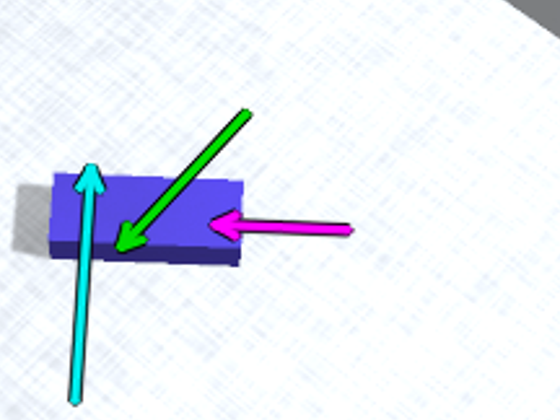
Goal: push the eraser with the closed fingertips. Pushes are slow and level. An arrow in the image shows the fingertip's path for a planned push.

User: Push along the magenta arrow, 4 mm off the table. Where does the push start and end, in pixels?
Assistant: From [347, 230] to [215, 224]

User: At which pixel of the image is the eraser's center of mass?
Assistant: [146, 219]

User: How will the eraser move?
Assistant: It slides along with almost no turn.
